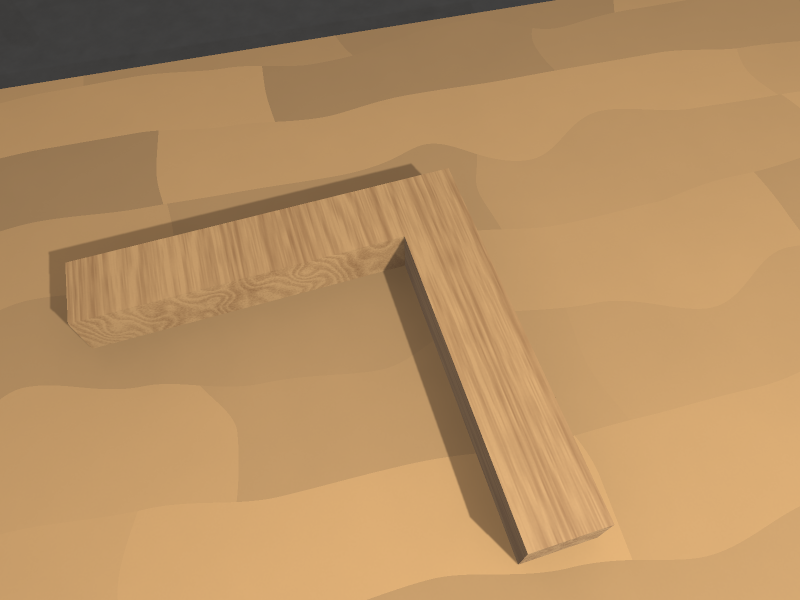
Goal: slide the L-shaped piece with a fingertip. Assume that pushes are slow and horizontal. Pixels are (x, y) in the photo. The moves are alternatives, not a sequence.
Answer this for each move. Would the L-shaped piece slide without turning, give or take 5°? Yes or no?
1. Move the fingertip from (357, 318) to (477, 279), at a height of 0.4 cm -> Yes
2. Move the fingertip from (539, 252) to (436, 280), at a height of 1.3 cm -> Yes
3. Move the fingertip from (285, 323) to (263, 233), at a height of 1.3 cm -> No
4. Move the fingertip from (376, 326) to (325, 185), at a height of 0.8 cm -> Yes
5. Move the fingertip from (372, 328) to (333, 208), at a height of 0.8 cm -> Yes
